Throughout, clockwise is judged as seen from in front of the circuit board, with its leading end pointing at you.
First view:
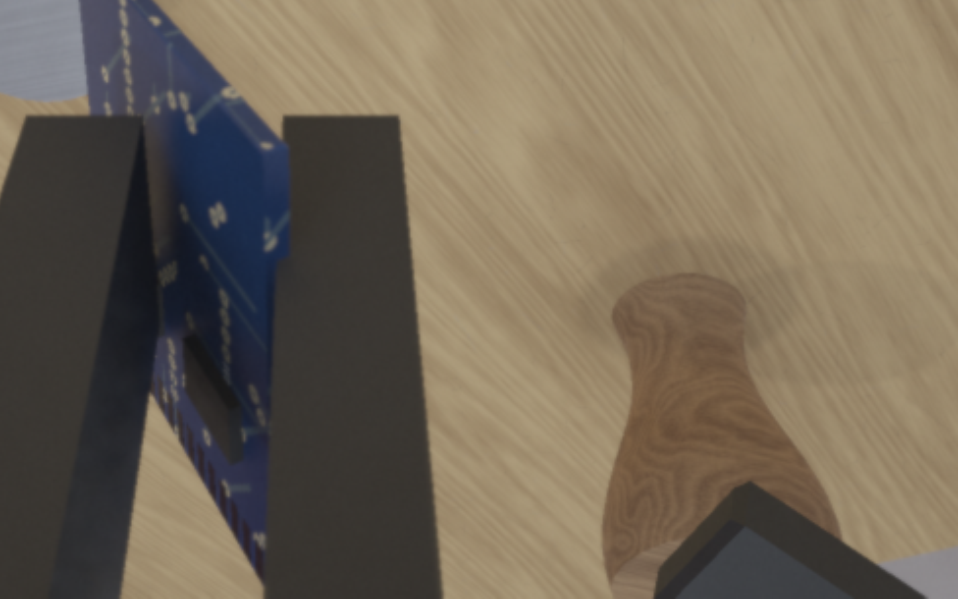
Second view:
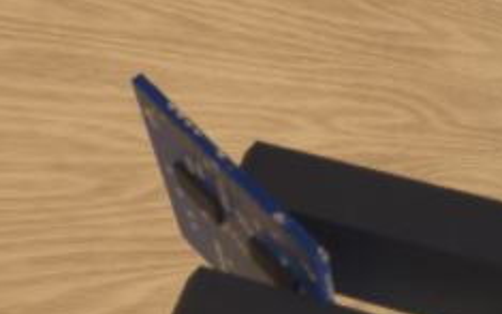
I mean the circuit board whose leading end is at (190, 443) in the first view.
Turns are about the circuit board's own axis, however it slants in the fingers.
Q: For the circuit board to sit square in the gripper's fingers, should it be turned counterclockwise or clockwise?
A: Counterclockwise

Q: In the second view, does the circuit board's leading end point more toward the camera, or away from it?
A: Toward

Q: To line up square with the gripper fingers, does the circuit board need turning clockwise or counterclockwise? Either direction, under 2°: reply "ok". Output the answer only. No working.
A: Counterclockwise
